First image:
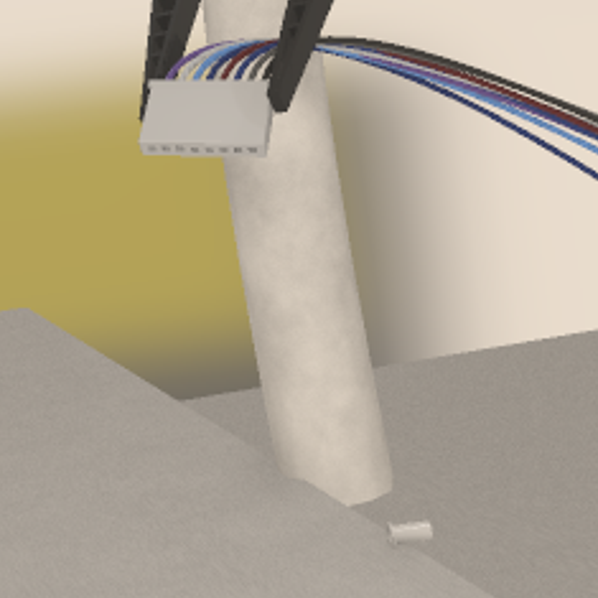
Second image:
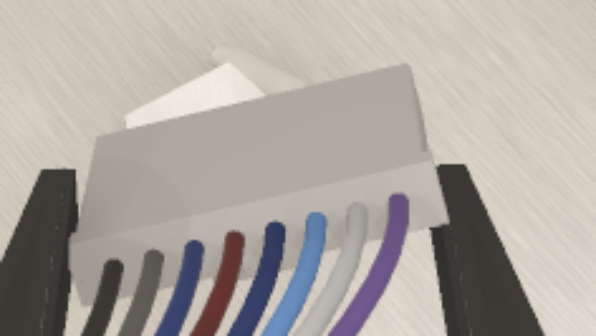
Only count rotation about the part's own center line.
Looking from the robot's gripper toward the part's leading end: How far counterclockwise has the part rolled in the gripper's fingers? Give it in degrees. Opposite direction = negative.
+14
